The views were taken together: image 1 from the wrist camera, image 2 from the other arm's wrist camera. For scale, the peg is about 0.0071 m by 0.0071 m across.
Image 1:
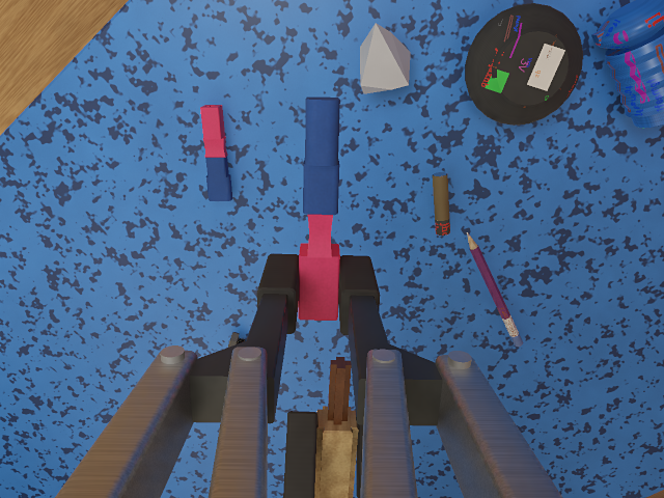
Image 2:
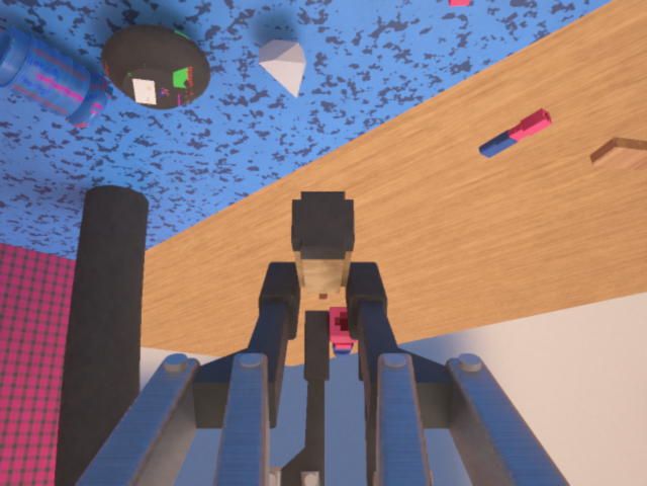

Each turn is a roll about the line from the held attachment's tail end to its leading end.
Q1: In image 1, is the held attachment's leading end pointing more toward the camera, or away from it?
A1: Away
